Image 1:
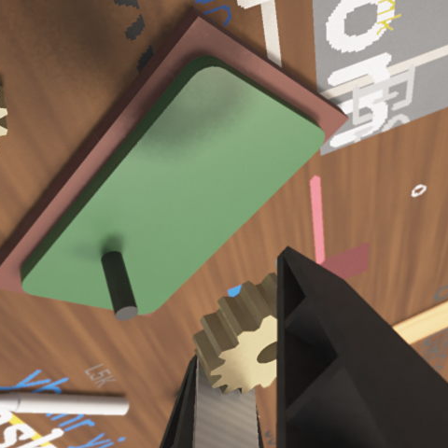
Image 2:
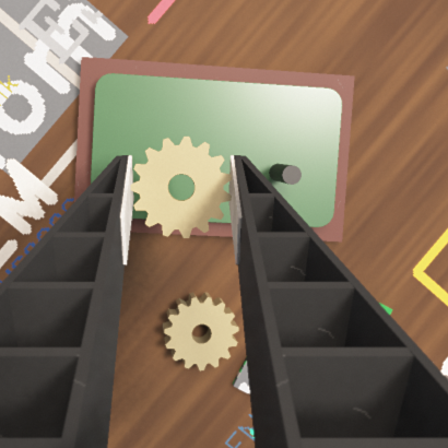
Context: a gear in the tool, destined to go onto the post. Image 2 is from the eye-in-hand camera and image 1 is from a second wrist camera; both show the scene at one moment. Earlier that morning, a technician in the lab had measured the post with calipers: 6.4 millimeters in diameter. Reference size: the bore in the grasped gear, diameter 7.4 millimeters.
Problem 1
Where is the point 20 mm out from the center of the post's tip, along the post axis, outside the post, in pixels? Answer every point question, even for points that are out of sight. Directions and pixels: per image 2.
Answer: (309, 178)
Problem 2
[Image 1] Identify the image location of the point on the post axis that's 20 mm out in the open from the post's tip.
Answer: (144, 379)
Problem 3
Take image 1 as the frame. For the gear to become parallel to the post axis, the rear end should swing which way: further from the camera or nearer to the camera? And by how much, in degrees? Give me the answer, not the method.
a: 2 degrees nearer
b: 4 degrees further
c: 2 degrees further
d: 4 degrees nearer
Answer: c
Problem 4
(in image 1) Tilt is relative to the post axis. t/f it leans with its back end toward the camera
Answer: true
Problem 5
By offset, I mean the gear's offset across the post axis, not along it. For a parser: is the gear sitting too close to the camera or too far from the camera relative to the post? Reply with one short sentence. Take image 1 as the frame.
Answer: It is too close to the camera.
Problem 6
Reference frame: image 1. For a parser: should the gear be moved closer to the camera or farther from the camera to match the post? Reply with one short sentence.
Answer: It should be moved farther from the camera.
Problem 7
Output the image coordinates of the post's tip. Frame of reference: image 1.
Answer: (126, 313)
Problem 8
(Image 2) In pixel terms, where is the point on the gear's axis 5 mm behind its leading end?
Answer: (181, 187)
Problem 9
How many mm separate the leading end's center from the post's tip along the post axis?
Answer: 30.4 mm
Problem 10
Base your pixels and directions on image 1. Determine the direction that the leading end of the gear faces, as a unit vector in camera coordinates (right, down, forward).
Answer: [-0.43, -0.63, 0.65]
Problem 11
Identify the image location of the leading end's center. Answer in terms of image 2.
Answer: (181, 187)
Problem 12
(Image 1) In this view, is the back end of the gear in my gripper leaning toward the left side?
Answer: No
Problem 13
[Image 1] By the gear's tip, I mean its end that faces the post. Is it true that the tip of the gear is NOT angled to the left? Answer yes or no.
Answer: no
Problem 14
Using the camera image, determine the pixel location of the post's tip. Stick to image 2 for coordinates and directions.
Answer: (292, 174)
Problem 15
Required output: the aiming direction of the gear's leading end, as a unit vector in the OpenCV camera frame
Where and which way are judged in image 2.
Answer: [0.00, -0.02, 1.00]
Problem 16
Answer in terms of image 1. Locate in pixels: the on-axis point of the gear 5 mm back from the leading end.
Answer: (264, 337)
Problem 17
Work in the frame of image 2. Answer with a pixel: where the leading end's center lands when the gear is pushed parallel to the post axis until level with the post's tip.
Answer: (172, 181)
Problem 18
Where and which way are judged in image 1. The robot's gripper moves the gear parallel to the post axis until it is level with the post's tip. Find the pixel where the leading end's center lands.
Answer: (207, 214)
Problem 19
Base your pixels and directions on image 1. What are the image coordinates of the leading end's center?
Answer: (253, 318)
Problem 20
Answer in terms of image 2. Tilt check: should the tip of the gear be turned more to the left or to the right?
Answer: left
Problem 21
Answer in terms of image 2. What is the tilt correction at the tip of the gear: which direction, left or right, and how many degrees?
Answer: Left, 6°
